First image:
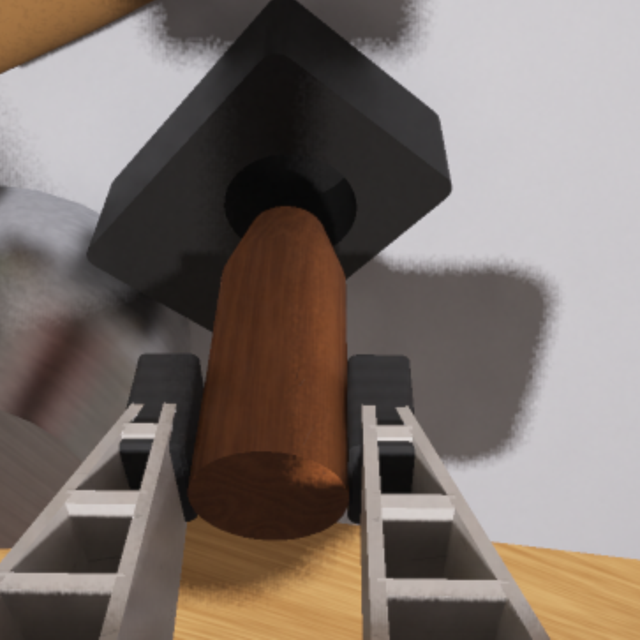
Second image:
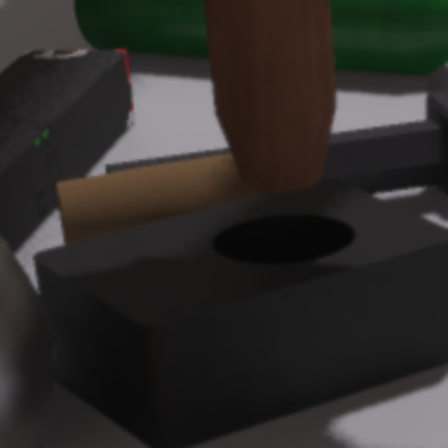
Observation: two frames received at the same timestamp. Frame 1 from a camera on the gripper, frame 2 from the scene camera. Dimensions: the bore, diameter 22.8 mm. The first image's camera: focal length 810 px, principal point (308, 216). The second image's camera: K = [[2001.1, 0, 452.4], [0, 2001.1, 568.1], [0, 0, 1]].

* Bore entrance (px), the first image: (290, 208)
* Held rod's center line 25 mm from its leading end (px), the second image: (268, 18)
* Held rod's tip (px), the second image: (282, 179)
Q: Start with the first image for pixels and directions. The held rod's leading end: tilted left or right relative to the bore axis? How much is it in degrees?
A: 0 deg
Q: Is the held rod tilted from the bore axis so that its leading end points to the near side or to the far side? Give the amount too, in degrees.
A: 0 deg
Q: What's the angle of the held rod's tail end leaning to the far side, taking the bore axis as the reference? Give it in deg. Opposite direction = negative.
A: 0
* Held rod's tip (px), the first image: (287, 235)
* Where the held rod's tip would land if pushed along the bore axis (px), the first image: (289, 200)
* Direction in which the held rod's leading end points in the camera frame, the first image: [0.03, -0.63, 0.77]
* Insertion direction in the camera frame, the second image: [0.04, 0.87, 0.49]
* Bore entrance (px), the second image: (283, 238)
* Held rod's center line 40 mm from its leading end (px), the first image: (271, 447)
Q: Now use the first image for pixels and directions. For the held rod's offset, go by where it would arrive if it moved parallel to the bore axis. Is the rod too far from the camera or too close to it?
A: Too close to the camera, by 2 mm.
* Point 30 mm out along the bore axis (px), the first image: (281, 340)
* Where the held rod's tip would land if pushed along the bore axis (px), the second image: (286, 234)
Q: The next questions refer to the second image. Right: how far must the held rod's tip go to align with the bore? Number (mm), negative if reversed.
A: -1
